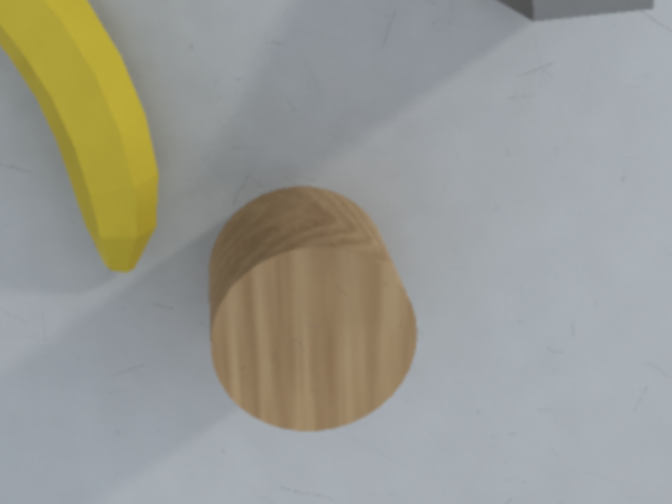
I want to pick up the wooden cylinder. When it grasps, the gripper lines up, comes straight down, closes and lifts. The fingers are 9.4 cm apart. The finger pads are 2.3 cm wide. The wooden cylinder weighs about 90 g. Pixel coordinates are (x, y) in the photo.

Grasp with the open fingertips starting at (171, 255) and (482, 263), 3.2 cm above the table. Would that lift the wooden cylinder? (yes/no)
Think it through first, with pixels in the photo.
Way in: clear.
The fingers overlap it by 2.1 cm from their tips.
Width at the pads: 5.8 cm
Once gripped, the pads press on it about 10° from head-on.
Weight: about 90 g
Center of mass: (305, 305), 1.9 cm horizontally from the middle of where it's gripped
The pads can hold that.
Answer: yes
